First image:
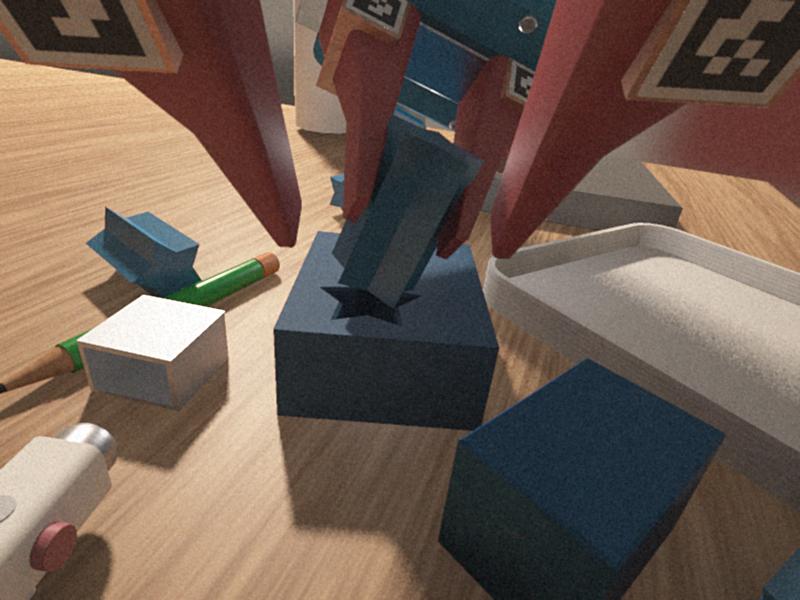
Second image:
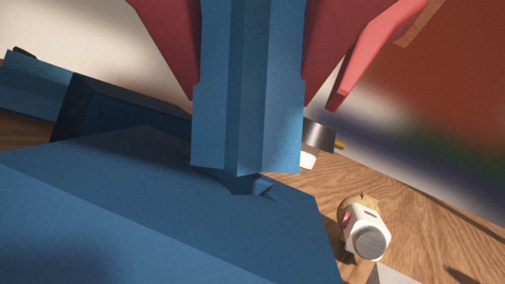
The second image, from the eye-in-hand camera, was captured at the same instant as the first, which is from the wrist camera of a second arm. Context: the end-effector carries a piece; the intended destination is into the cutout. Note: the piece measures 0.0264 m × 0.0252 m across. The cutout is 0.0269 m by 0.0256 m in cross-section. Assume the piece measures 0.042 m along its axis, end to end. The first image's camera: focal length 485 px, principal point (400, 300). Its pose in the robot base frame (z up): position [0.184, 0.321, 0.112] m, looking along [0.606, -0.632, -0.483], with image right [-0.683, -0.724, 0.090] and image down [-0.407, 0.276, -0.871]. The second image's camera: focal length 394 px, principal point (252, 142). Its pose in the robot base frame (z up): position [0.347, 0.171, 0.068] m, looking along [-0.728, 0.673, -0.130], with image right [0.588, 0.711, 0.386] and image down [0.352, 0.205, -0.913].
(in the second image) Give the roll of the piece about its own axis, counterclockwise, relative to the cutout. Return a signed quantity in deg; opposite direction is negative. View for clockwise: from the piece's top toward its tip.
-4

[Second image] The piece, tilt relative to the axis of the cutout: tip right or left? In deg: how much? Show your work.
Tip at (246, 166)
30 mm back along its center line: (252, 44)
If it were straight, that would be at (294, 53)
The difference has a component of 42.1 px left
At about 4.15 px/mm, that's 42.1 / 4.15 = 10.1 mm
Its top leans asin(10.1 / 30) = 20° that way, so its tip points right
So: Right, 20°

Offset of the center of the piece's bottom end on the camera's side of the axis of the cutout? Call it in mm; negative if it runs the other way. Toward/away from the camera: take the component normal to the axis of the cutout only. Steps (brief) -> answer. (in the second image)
The second image: tip at (246, 166), cutout at (240, 180)
The first image: tip at (371, 278), cutout at (369, 299)
Let g be the gap along the axis, d the offset away from the second image's camera, and s the offset to the right in the second image
s ≈ 0.1 mm
In the second image it looks 3.8 mm out along the axis: 0.97 g + 0.23 d = 3.8
In the first image it looks 6.1 mm out along the axis: 0.87 g - 0.49 d + 0.01 s = 6.1
Solving: g = 4.8 mm, d = -3.9 mm
So: +3.9

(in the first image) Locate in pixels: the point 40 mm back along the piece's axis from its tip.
(434, 148)

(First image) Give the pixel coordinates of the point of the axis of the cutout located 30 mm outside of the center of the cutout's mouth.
(376, 196)

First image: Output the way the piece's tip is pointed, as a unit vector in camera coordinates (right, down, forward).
[-0.42, 0.79, 0.45]

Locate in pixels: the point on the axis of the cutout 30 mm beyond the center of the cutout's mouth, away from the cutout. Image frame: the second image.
(285, 72)

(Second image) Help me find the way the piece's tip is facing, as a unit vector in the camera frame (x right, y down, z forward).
[-0.05, 0.99, 0.11]

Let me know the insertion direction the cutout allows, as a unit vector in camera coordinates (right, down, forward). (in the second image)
[-0.39, 0.91, 0.13]

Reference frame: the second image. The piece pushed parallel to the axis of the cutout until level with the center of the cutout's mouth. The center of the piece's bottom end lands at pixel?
(239, 183)

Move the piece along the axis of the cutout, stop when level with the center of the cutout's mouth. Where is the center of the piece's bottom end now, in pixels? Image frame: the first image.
(370, 292)

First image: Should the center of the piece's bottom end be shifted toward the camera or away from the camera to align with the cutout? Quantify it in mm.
Toward, 3.9 mm

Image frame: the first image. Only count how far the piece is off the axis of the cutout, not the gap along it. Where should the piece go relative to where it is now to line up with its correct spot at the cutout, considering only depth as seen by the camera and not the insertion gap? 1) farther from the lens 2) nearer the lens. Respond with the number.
2
